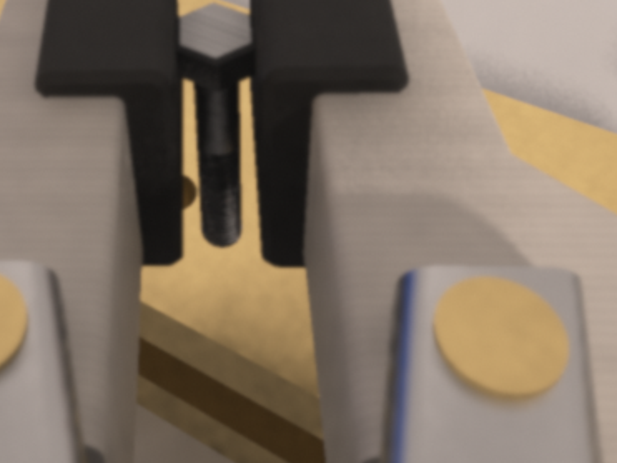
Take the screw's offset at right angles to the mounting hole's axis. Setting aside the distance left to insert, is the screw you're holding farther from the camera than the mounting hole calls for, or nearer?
Nearer
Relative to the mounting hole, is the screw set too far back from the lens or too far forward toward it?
Too far forward toward the lens, 9.3 mm.
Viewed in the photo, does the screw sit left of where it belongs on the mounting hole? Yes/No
No
